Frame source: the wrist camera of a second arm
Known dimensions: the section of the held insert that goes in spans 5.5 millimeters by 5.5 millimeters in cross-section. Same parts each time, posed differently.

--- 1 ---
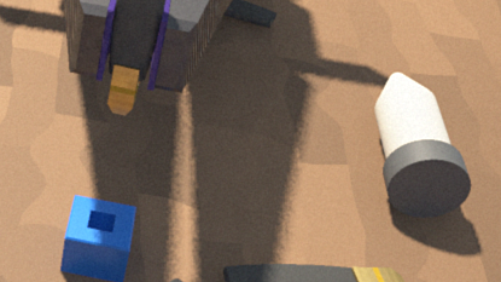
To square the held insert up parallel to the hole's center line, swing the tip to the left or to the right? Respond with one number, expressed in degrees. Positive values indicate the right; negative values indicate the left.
1
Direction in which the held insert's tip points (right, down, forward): [-0.10, 0.86, 0.50]
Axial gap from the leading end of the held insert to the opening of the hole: 28.9 mm

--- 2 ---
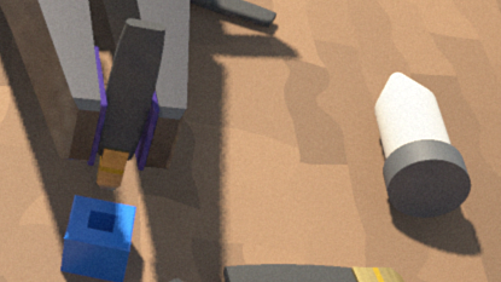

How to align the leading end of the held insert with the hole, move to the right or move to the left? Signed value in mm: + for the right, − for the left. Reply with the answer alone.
0.2

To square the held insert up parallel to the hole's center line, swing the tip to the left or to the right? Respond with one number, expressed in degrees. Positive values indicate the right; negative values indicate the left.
3
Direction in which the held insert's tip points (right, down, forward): [-0.13, 0.81, 0.58]
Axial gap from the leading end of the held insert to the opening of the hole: 11.5 mm

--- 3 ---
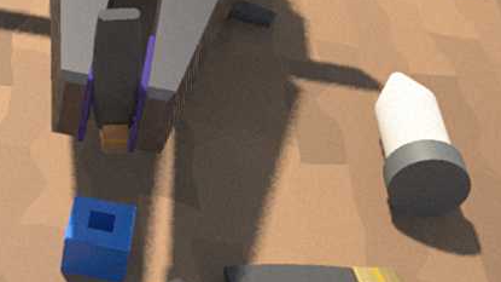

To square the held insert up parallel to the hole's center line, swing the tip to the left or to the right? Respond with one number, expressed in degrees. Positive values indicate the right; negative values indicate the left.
-5
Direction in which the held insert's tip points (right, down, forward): [0.06, 0.64, 0.76]
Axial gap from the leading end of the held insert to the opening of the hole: 17.4 mm

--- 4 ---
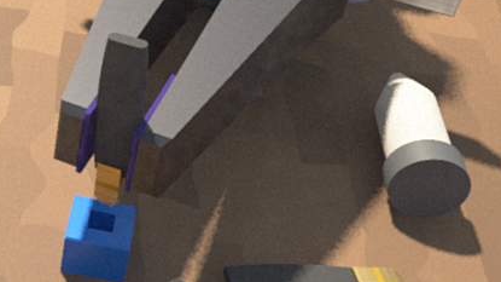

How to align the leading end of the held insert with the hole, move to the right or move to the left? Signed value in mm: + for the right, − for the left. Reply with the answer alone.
-0.8

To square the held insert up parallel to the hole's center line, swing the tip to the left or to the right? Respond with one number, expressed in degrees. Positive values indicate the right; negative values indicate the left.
-2
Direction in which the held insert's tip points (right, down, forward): [-0.02, 0.79, 0.61]
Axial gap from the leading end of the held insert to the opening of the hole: 11.7 mm

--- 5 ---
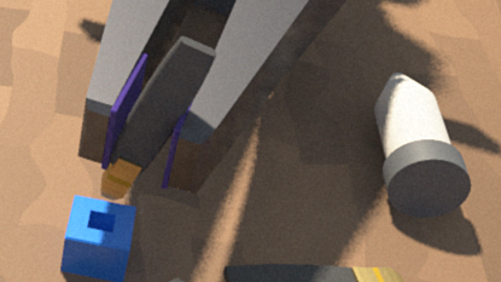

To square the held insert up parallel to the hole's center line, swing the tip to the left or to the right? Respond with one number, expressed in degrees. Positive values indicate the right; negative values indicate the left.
17
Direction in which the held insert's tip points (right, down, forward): [-0.37, 0.74, 0.57]
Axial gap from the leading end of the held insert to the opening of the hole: 12.2 mm

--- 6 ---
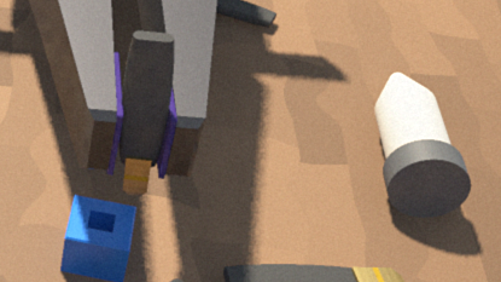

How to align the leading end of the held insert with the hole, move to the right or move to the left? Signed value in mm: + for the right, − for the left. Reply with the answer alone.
-6.3

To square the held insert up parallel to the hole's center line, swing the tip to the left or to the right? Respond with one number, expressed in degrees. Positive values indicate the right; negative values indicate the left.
-3
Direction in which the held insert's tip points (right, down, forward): [0.00, 0.77, 0.64]
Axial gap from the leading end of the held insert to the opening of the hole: 11.6 mm

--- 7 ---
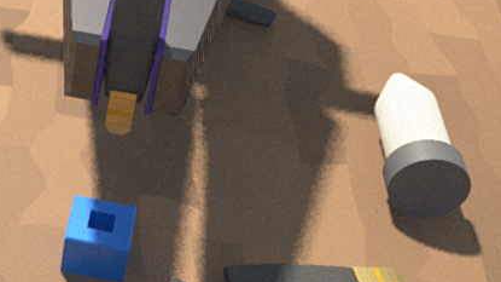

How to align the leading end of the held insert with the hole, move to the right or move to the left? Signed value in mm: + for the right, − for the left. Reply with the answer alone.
0.0

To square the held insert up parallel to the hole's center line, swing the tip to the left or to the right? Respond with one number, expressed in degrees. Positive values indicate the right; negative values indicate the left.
0
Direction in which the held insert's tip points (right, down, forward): [-0.06, 0.78, 0.62]
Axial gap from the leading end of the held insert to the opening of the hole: 28.1 mm

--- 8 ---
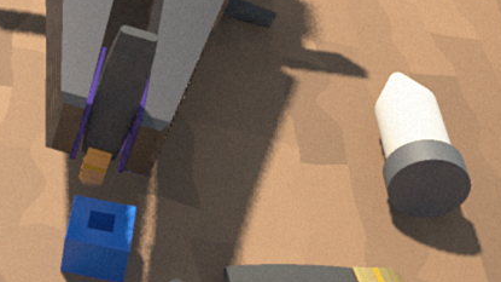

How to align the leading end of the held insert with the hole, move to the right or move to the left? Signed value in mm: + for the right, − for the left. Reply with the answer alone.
4.4

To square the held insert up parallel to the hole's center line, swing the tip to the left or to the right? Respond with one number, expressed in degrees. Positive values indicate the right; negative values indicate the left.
7
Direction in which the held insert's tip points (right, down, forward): [-0.19, 0.76, 0.62]
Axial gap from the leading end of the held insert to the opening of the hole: 8.0 mm
